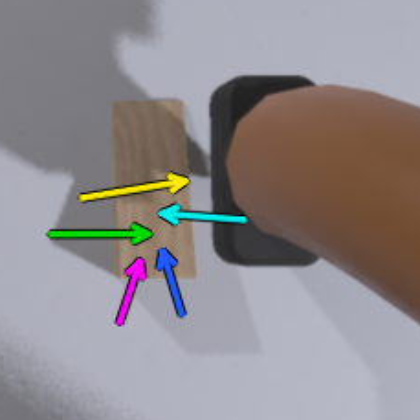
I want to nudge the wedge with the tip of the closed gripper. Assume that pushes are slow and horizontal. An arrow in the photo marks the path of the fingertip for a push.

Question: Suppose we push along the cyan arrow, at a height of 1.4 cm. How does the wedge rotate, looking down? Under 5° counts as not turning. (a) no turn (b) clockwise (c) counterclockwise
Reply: a
